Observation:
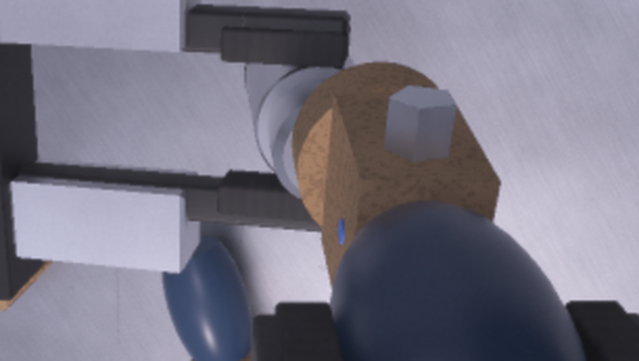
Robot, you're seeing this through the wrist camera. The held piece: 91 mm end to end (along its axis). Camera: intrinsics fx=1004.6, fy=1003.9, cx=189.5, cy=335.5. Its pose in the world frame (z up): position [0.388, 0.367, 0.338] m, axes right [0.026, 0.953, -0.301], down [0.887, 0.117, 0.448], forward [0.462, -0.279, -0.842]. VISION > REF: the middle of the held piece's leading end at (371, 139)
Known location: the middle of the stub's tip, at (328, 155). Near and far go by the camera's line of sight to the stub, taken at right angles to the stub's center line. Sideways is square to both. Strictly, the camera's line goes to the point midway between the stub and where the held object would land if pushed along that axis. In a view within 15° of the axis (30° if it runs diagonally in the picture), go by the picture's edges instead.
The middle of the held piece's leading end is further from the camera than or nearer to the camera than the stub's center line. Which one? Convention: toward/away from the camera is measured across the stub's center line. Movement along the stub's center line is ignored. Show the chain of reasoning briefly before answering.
Leading end at (371, 139), stub at (328, 155)
Gap along the axis ≈ 13.0 mm
Pushed straight on, it lands at (361, 120)
Its miss has a component of 17.1 px nearer to the camera
Scale that way ≈ 4.86 px/mm
Offset = 17.1 / 4.86 = 3.5 mm
Final answer: nearer
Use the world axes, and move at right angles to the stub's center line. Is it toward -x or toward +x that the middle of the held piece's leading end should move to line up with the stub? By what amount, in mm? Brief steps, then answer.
Move to the right ≈ -8.6 mm, along [-0.43, 0.86, -0.27]
Move further from the camera ≈ 3.5 mm, along [0.90, 0.41, -0.13]
x: -8.6 × -0.43 + 3.5 × 0.9 = 6.8 mm
Final answer: +x, 6.8 mm
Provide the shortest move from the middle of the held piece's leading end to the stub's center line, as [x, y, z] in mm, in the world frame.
[6.9, -5.9, 1.8]
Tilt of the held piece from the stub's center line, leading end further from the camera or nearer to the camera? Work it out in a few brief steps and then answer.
If it were straight, the held piece would be seen about 19° from end-on
It's seen about 25° from end-on
Its back end leans 25 - 19 = 6° further from the camera, so its leading end points nearer to the camera
Final answer: nearer
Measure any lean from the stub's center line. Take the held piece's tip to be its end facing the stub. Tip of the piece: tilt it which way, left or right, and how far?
3° to the left
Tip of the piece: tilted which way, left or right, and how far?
3° to the right
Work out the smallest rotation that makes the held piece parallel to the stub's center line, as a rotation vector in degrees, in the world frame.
[0, -6, 2]
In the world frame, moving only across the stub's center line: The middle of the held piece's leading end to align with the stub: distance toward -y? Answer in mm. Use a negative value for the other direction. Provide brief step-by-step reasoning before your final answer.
Move to the right ≈ -8.6 mm, along [-0.43, 0.86, -0.27]
Move further from the camera ≈ 3.5 mm, along [0.90, 0.41, -0.13]
y: -8.6 × 0.86 + 3.5 × 0.41 = -6.0 mm
Final answer: +6.0
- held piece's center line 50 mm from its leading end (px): (422, 278)
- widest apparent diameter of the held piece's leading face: 165 px
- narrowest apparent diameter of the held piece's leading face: 146 px
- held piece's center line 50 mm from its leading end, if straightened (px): (427, 243)
